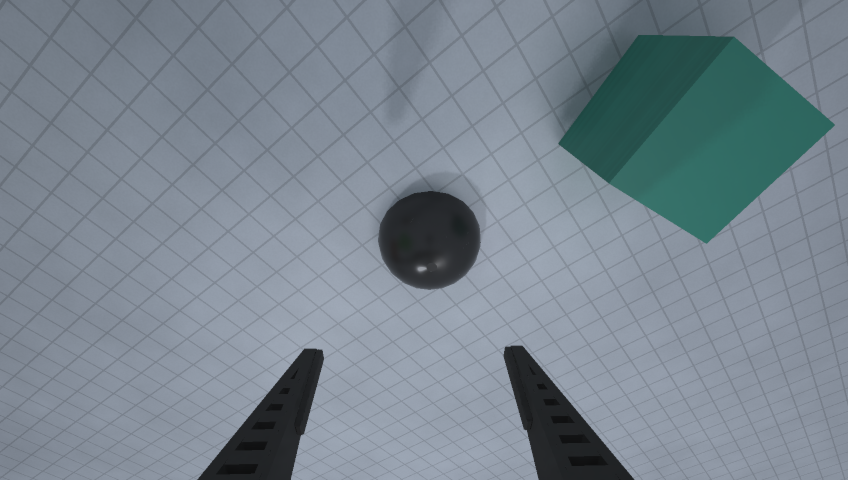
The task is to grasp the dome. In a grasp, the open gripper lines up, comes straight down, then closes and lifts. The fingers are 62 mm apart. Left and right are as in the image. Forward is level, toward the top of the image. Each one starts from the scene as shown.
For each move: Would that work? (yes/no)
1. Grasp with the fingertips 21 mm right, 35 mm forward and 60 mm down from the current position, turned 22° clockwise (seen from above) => no
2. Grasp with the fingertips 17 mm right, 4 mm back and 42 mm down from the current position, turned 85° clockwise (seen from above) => no
